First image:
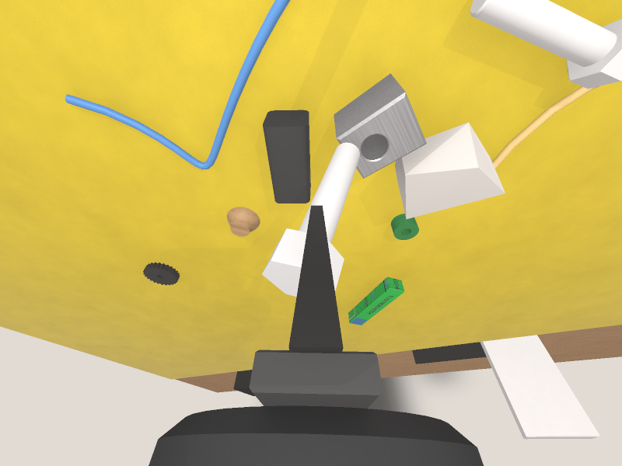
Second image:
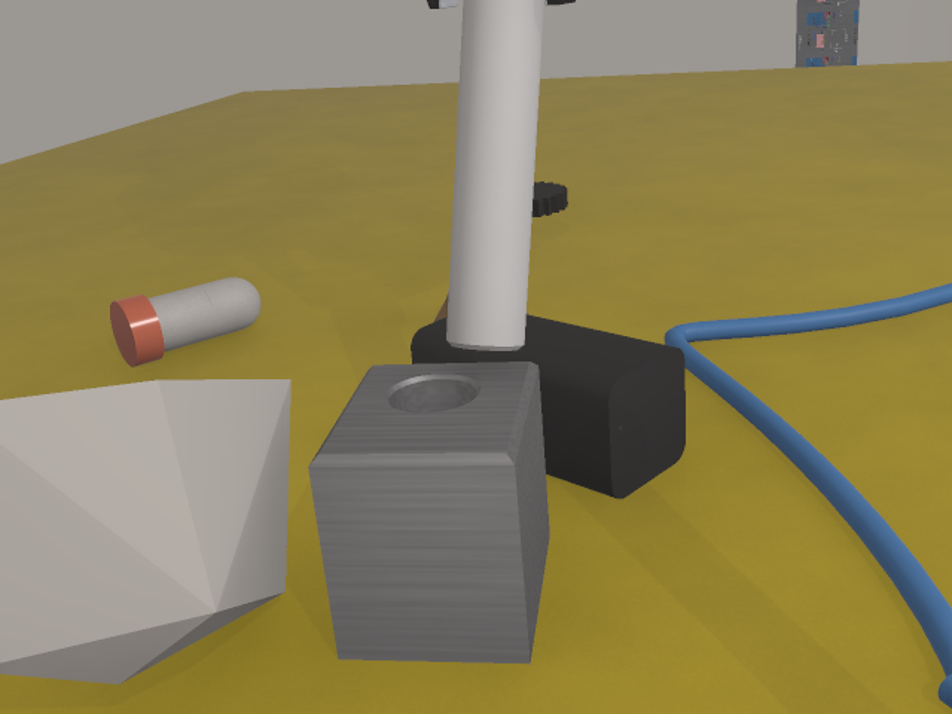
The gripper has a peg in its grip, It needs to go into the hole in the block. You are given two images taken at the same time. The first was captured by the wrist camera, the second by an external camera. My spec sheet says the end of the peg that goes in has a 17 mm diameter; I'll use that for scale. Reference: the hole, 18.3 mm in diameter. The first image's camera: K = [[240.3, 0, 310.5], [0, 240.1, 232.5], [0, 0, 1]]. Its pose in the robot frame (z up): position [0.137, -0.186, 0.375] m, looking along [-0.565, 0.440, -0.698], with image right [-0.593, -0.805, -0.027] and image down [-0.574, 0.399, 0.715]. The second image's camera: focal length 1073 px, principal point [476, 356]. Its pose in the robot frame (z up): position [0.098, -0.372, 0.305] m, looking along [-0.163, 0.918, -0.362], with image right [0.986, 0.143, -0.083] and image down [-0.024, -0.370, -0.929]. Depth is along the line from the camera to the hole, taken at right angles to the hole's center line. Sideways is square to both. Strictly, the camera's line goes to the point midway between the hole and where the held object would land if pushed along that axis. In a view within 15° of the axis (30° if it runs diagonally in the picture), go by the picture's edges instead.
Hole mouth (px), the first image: [374, 148]
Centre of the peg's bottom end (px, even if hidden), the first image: [347, 153]
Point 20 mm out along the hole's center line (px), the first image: [379, 163]
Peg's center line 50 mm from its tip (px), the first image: [328, 202]
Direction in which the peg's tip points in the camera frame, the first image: [0.31, -0.74, 0.60]
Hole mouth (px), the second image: [432, 392]
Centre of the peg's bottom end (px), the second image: [485, 347]
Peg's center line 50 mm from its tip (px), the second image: [497, 113]
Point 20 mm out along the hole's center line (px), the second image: [422, 300]
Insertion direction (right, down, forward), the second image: [0.08, 0.93, 0.36]
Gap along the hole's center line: 4 mm
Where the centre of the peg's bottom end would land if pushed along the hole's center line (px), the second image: [486, 362]
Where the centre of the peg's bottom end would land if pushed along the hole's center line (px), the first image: [347, 150]
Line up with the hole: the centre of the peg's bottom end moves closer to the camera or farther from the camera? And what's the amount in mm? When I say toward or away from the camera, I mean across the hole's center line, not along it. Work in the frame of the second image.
Closer, 14 mm
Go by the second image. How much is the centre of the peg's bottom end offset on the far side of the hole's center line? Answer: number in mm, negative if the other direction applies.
14
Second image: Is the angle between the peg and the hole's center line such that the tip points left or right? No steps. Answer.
Left
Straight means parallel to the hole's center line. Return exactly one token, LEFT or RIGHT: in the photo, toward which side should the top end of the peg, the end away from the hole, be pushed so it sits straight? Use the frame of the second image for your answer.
LEFT
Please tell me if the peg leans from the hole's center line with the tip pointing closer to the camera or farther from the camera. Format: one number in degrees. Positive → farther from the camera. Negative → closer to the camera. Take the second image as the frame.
-15
